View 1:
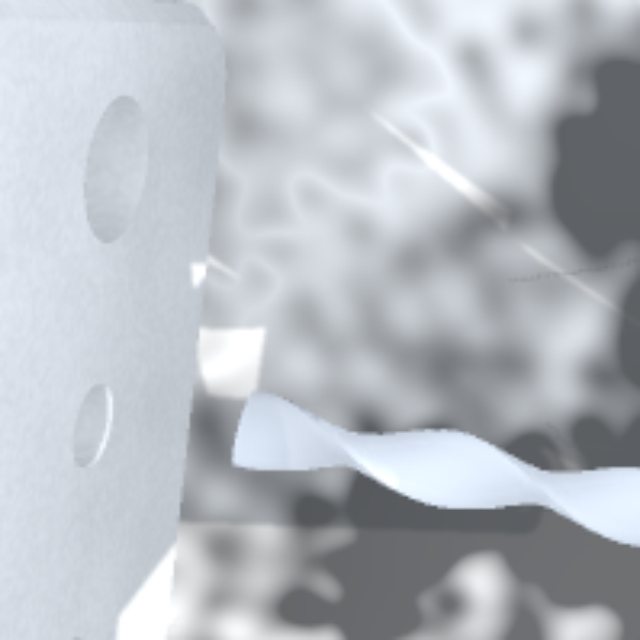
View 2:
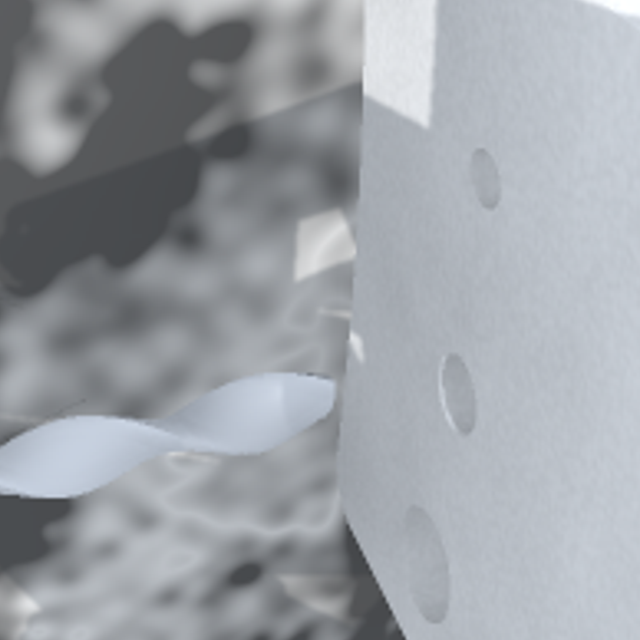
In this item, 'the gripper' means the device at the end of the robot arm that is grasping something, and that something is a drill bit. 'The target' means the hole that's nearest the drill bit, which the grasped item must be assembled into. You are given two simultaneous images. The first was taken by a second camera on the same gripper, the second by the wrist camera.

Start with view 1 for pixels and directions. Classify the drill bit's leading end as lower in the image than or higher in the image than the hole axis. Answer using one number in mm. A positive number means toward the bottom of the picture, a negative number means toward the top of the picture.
-2.3
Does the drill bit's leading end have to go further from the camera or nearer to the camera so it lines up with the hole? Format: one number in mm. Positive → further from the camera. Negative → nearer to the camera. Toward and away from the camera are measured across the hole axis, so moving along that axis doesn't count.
-4.3
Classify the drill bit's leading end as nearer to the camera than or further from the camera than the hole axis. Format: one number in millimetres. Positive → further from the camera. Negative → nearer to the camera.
4.3
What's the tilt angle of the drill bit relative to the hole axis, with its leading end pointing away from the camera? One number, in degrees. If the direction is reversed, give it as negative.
1
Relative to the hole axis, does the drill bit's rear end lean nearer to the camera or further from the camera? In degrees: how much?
Nearer, 1°
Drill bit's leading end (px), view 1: (243, 427)
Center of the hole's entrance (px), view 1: (93, 426)
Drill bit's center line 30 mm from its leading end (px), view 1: (588, 497)
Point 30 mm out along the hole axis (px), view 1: (451, 496)
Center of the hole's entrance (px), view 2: (456, 394)
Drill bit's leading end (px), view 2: (324, 396)
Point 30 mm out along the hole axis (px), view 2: (130, 474)
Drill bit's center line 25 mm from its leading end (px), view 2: (51, 461)
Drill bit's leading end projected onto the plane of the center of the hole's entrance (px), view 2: (432, 369)
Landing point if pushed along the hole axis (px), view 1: (118, 403)
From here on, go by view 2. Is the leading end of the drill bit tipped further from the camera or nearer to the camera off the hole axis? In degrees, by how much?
Further, 1°
